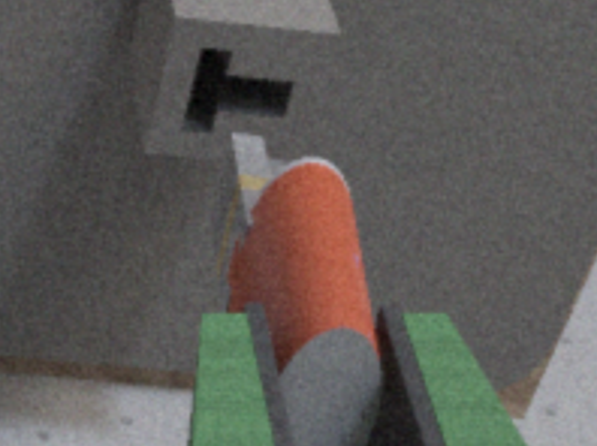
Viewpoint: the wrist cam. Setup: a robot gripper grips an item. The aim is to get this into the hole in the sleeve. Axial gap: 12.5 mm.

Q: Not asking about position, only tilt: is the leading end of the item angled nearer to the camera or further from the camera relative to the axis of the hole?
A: further

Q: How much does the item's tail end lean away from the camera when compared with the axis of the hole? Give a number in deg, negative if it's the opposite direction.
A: -7

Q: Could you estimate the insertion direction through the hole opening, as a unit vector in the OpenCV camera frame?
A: [0.00, -0.59, 0.81]

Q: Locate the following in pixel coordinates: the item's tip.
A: (270, 173)

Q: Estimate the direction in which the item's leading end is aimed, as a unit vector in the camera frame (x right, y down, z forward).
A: [0.06, -0.50, 0.86]

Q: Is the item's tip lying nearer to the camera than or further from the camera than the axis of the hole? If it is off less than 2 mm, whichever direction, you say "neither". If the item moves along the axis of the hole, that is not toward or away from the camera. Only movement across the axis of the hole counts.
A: neither

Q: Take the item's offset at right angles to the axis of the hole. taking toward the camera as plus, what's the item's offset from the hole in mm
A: -1 mm

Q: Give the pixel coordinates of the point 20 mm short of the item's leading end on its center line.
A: (295, 292)

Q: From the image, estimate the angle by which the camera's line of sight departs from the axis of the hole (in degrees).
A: 35

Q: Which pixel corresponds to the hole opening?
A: (240, 94)
